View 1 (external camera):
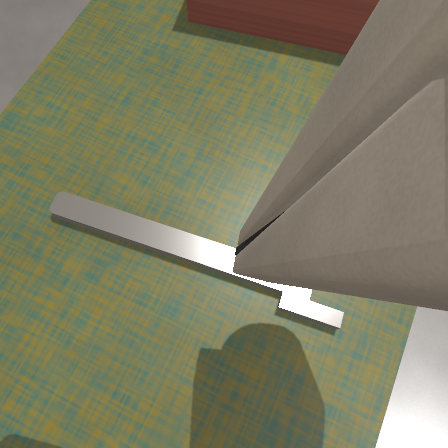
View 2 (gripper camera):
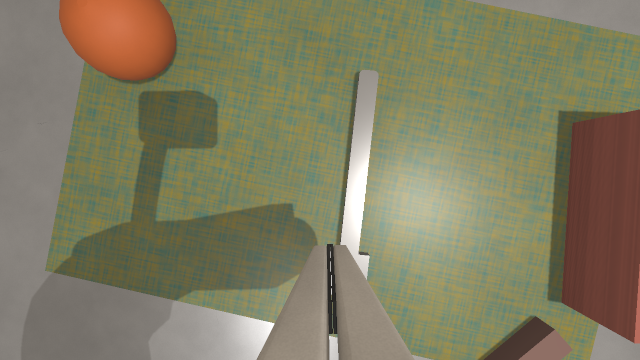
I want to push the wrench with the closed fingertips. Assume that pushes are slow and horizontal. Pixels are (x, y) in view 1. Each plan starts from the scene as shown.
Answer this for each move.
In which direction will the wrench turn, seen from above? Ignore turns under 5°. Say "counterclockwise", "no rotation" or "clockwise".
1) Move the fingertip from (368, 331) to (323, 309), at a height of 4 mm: no rotation
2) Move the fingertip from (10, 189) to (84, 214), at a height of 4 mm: no rotation
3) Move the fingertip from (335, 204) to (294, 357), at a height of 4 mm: clockwise
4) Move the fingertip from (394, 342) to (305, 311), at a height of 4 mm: no rotation
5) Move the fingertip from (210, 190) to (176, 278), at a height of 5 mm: counterclockwise
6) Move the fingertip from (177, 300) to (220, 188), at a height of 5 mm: clockwise
